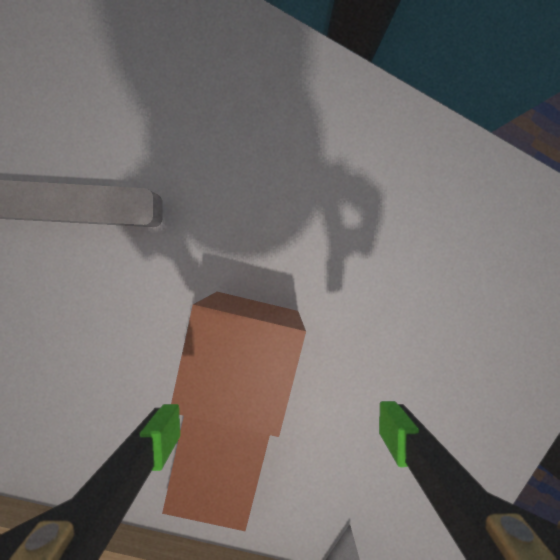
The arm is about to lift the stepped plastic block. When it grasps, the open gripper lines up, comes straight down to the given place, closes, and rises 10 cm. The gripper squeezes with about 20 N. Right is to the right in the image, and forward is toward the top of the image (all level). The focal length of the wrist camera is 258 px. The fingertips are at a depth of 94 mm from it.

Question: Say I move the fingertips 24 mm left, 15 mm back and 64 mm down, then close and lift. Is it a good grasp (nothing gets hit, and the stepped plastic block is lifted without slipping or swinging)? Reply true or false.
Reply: true

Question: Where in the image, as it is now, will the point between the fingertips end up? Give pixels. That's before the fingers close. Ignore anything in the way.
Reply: (240, 376)

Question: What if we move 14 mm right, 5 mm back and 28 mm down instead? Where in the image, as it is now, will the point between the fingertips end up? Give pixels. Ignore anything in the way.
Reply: (308, 391)

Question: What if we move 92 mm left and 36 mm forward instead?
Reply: (14, 321)

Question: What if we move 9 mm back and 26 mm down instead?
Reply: (278, 402)
